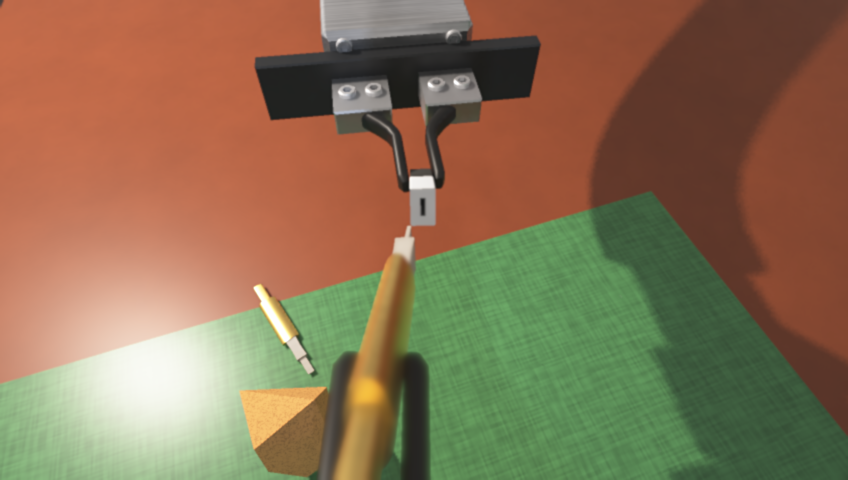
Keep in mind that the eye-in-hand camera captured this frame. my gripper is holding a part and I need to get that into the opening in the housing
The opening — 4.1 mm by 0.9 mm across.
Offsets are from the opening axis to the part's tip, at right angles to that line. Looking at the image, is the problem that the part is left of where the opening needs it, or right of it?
It's left of it.
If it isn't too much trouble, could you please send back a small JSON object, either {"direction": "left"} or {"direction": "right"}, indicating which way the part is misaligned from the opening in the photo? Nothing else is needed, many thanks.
{"direction": "left"}
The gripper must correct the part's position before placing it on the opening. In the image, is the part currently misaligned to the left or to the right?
To the left
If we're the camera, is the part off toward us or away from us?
away from us
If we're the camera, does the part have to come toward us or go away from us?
toward us
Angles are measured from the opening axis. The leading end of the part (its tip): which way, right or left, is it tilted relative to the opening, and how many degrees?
Right, 3.9°
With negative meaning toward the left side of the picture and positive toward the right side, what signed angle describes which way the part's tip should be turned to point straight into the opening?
-3.9°
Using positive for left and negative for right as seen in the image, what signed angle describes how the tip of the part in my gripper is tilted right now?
-3.9°
